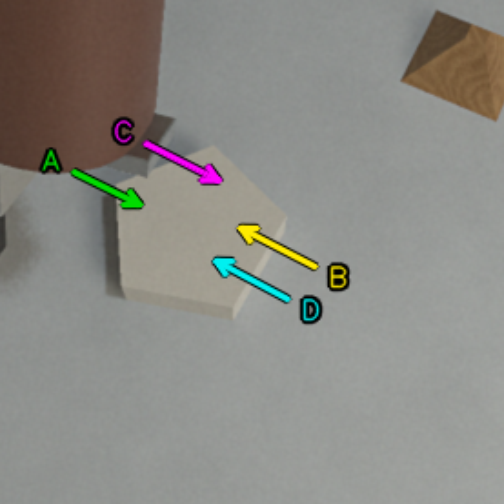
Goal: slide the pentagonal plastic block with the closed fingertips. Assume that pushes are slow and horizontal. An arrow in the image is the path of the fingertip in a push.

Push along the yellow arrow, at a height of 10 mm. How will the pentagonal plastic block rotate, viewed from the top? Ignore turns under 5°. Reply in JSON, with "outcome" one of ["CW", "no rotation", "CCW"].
{"outcome": "CCW"}
